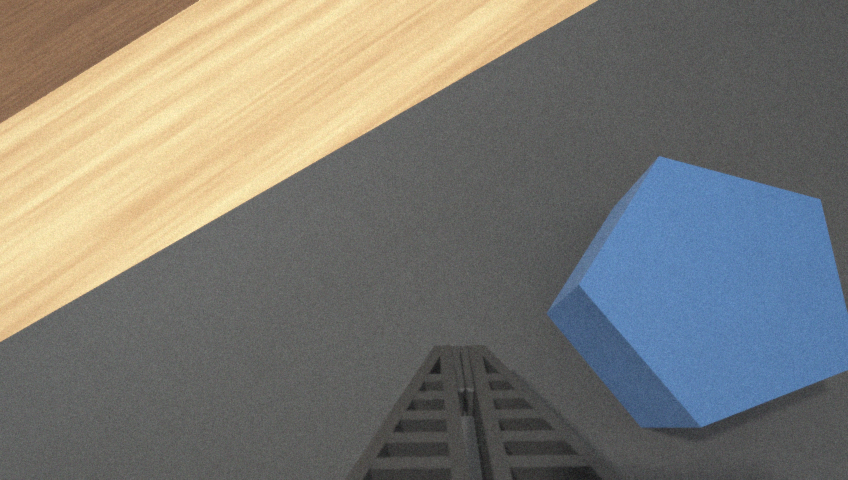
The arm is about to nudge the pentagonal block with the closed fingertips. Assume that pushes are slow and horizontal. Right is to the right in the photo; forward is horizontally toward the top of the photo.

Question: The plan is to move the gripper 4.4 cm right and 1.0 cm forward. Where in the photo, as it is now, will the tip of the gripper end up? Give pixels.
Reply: [642, 317]

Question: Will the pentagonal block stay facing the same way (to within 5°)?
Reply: Yes.

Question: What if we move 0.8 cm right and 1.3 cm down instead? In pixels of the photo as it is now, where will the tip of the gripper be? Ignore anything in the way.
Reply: [485, 363]

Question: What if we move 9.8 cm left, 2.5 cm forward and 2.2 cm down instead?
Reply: [102, 276]

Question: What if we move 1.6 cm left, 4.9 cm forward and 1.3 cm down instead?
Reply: [397, 184]
